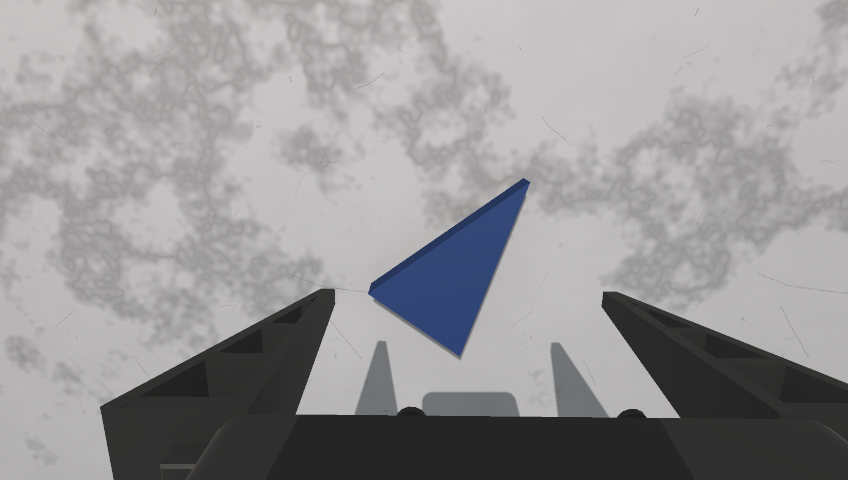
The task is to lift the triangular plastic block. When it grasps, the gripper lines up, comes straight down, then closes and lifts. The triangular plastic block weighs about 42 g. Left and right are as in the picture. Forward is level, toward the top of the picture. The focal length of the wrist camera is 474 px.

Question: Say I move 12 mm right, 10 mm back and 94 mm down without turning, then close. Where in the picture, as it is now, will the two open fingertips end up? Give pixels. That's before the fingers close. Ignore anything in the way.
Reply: (391, 247) and (558, 249)

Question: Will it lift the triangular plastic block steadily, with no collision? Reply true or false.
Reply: true

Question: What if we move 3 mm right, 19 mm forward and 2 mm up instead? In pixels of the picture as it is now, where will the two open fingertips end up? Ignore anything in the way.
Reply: (338, 241) and (618, 244)

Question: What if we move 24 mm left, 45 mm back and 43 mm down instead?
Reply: (303, 355) and (503, 357)

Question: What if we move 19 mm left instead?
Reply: (277, 296) and (544, 299)

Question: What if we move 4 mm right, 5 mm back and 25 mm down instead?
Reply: (358, 282) and (588, 285)
